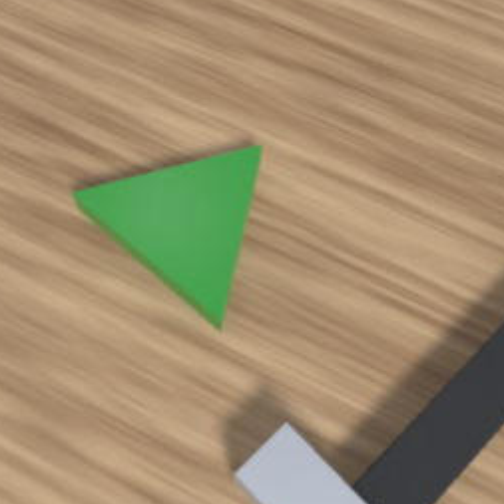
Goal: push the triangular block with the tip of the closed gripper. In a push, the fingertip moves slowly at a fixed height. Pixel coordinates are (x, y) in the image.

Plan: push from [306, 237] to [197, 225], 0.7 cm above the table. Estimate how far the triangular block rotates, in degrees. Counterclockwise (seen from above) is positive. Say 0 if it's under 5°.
0
